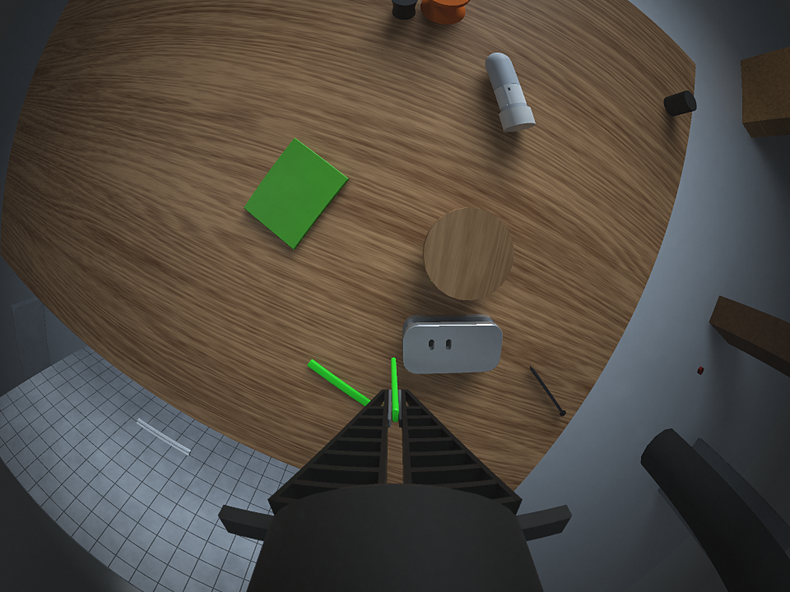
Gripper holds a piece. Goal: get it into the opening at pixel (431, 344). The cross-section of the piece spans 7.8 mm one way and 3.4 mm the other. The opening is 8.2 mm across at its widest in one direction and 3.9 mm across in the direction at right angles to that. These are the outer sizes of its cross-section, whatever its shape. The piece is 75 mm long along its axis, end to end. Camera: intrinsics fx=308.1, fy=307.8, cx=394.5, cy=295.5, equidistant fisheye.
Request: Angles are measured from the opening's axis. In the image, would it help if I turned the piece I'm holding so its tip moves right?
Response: Yes
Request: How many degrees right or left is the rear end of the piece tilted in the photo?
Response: 2° right.
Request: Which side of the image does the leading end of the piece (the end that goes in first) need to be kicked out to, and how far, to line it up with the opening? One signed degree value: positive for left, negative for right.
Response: -2°
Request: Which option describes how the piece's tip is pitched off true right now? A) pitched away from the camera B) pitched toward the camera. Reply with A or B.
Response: A
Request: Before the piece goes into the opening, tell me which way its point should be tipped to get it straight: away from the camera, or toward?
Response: Toward
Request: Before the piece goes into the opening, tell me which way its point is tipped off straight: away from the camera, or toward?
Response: Away
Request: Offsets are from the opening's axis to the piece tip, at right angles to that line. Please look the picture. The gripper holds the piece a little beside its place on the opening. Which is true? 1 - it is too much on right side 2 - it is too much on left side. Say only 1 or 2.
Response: 2
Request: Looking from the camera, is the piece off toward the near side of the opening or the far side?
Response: Far side
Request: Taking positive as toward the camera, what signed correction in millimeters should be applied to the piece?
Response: +9 mm
